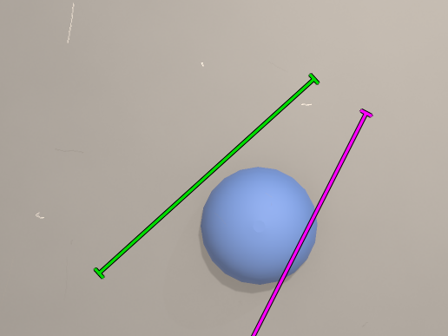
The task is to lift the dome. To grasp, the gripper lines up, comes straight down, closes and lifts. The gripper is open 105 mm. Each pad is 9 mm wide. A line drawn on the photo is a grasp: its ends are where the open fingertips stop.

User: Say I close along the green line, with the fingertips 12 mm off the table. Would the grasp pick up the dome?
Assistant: No.
